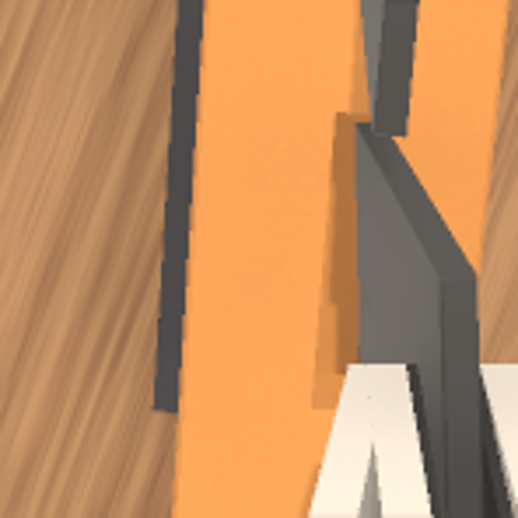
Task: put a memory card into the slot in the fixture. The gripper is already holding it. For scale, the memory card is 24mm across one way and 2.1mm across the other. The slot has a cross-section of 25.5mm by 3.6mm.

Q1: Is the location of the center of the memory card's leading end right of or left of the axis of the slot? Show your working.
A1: Leading end at [372, 295], slot at [346, 264]
Gap along the axis ≈ 5.0 mm
Pushed straight in, it lands at [368, 247]
Its miss has a component of 22.9 px right
Scale that way ≈ 13.25 px/mm
Offset = 22.9 / 13.25 = 1.7 mm
So: Right
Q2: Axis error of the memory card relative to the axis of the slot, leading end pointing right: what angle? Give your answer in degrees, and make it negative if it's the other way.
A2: -7
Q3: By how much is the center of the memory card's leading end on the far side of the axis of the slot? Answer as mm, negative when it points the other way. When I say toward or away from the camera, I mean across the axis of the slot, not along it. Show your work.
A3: Leading end at [372, 295], slot at [346, 264]
Gap along the axis ≈ 5.0 mm
Pushed straight in, it lands at [368, 247]
Its miss has a component of 15.7 px towards the camera
Scale that way ≈ 11.66 px/mm
Offset = 15.7 / 11.66 = 1.3 mm
So: -1.3
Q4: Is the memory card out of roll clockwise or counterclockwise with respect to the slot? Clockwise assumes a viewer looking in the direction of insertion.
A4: Counterclockwise
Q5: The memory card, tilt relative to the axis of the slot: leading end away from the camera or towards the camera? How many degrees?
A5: 19 deg away
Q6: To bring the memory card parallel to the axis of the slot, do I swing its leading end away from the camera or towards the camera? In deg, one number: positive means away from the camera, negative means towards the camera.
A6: -19
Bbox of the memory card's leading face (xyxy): [354, 120, 391, 475]
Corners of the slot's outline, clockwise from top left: [335, 112], [384, 115], [357, 411], [310, 408]
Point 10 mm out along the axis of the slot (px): [352, 364]
